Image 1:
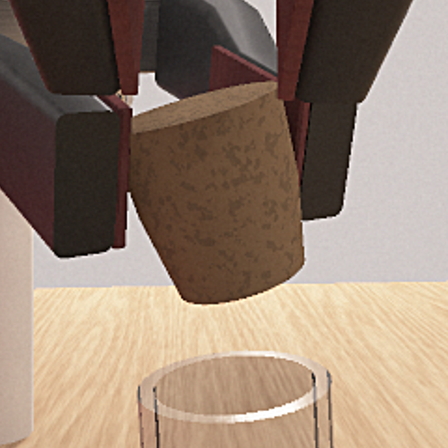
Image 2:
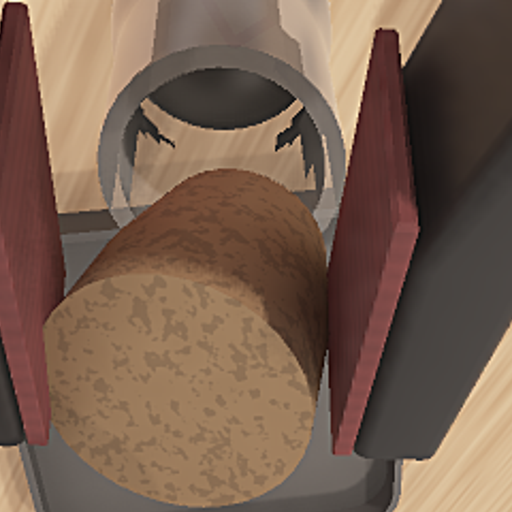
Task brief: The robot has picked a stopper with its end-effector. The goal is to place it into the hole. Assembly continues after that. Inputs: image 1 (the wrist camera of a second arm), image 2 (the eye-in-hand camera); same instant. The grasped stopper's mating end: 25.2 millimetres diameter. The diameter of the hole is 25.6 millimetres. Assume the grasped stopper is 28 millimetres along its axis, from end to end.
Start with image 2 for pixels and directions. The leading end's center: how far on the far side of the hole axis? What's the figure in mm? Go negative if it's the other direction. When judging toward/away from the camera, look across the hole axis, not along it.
1.2
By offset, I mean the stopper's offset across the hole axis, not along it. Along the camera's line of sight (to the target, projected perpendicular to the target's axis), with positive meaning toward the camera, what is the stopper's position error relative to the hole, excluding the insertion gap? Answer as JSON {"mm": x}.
{"mm": -1.2}
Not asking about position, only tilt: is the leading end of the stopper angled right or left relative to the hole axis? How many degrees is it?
14 deg right
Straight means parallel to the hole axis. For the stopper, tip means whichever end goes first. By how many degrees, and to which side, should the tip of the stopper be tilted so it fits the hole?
14° to the left
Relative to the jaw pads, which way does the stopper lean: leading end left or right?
right
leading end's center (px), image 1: [242, 275]
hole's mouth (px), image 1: [234, 382]
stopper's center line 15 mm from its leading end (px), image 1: [216, 185]
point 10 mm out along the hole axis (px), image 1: [231, 320]
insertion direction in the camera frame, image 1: [0.05, 0.99, 0.09]
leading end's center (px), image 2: [238, 254]
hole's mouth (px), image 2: [222, 172]
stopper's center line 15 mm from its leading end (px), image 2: [205, 327]
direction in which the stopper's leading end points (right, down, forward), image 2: [0.20, -0.68, 0.71]
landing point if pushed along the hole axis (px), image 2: [236, 181]
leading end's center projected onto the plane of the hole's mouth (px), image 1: [247, 382]
